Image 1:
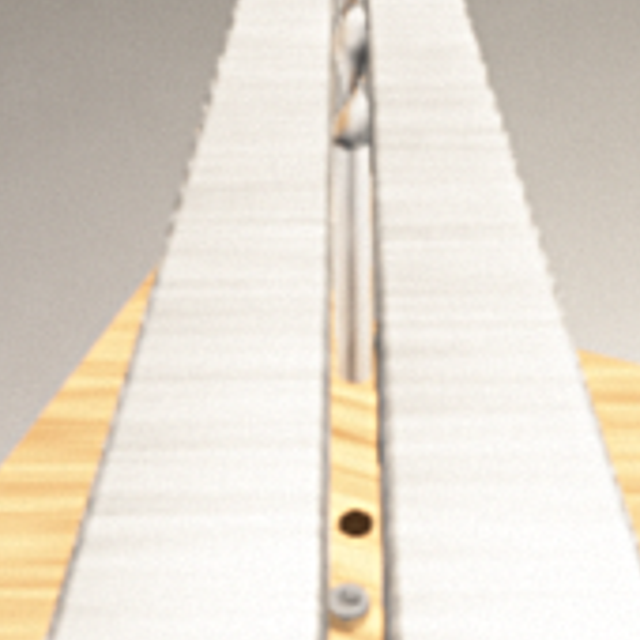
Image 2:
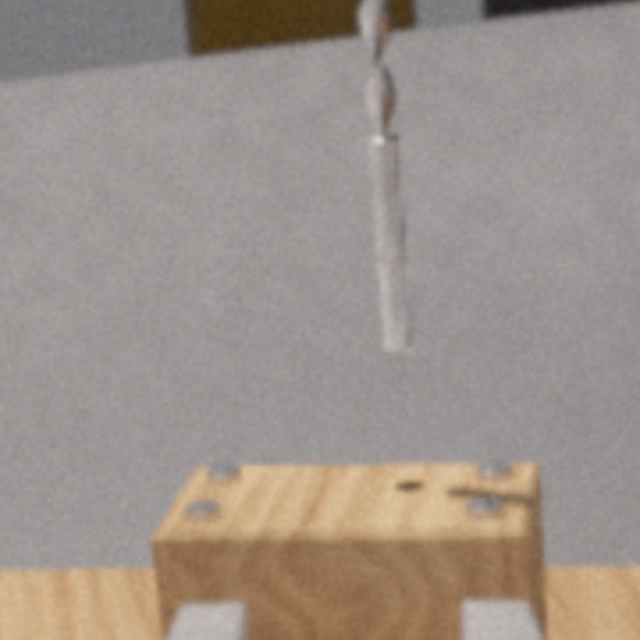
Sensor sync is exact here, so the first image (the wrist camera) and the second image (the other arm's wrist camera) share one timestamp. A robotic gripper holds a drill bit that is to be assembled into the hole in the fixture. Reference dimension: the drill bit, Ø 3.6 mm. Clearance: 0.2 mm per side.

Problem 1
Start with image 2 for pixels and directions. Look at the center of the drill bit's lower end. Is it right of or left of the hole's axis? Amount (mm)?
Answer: left, 0.2 mm
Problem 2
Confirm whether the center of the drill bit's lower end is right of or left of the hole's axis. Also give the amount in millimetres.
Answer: left, 0.2 mm
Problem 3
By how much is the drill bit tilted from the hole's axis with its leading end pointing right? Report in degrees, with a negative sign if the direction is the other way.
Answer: 0
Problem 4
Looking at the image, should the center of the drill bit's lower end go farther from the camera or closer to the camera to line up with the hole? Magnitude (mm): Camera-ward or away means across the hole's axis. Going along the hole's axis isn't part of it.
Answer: 0.0 mm
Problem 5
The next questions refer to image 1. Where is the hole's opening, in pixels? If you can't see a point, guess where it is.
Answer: (356, 523)
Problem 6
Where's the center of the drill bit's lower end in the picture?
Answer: (354, 374)
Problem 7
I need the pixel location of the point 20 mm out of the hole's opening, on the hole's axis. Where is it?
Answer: (354, 364)
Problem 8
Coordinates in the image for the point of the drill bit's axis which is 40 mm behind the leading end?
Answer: (350, 20)
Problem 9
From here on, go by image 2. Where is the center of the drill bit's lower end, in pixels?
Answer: (399, 349)
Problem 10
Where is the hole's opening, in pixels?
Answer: (410, 486)
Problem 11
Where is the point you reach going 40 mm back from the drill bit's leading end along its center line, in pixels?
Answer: (376, 32)
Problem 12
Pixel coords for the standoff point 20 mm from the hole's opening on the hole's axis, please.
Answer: (400, 338)
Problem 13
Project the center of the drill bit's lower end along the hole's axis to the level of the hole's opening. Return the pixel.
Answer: (408, 486)
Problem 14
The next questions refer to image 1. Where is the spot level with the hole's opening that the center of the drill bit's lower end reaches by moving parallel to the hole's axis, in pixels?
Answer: (355, 522)
